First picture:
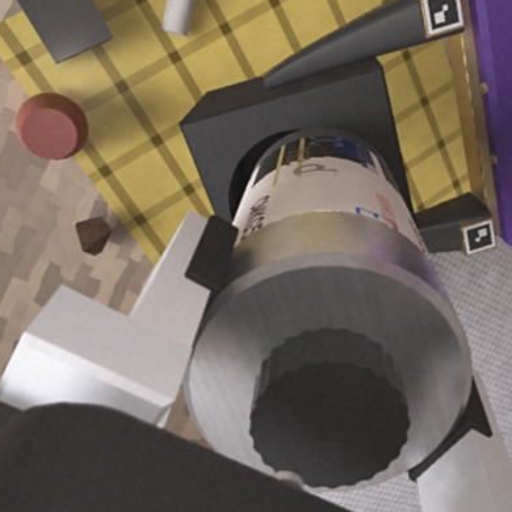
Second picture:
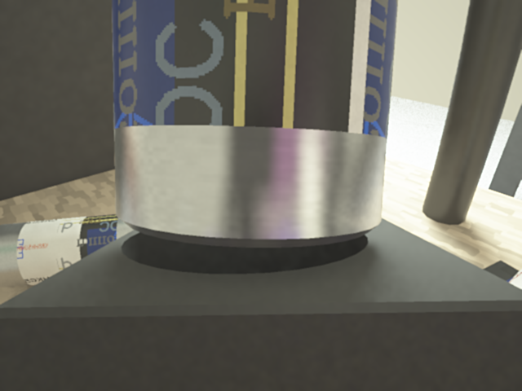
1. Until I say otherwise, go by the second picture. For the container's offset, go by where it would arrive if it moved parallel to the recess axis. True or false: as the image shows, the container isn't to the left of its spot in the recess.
True
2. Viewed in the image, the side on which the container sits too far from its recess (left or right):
Right
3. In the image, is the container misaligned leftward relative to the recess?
No
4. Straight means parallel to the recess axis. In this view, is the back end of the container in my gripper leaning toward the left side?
No
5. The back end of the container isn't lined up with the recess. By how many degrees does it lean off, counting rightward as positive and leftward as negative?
+3°
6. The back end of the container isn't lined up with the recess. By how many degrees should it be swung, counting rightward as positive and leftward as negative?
-3°
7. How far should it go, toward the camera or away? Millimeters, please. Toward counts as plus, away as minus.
-9.1 mm
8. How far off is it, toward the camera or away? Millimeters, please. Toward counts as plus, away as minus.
+9.1 mm
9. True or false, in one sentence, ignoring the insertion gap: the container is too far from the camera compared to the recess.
False, it is not too far from the camera.
